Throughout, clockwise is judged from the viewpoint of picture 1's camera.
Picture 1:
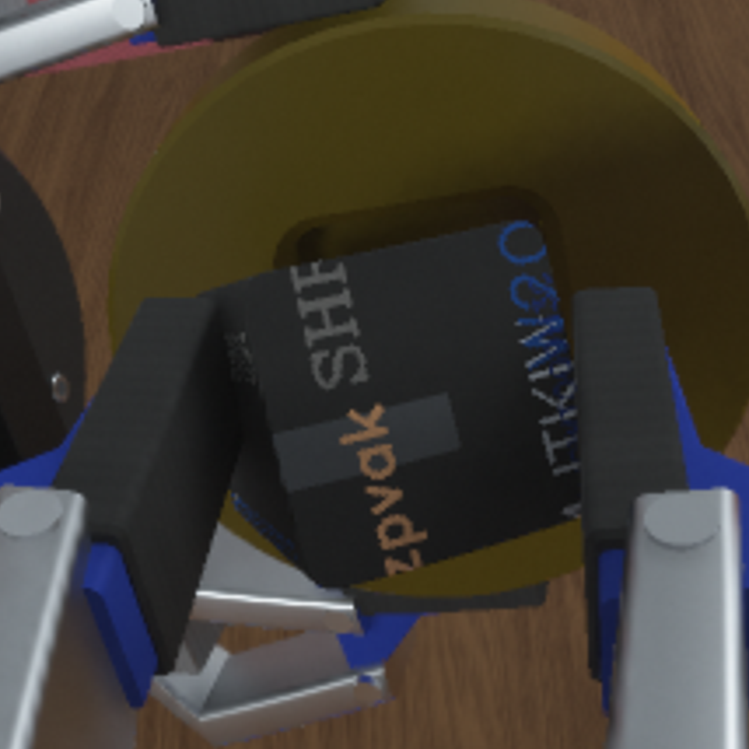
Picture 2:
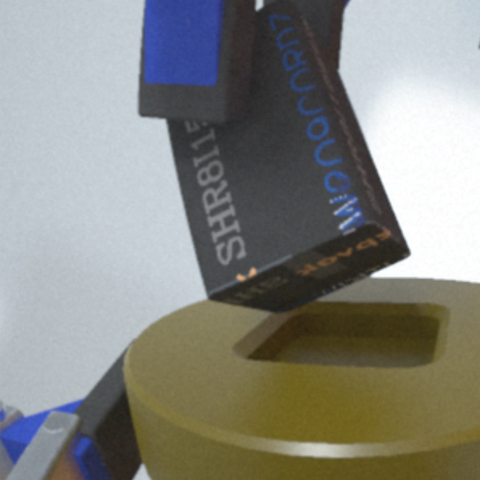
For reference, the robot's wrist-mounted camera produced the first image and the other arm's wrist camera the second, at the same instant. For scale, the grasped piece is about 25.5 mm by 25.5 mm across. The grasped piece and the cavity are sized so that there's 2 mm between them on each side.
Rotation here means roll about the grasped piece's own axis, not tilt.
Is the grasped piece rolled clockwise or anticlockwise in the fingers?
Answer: Anticlockwise
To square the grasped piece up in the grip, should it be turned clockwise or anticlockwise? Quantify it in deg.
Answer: Clockwise, 11.7°
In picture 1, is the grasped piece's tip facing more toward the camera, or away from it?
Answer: Away
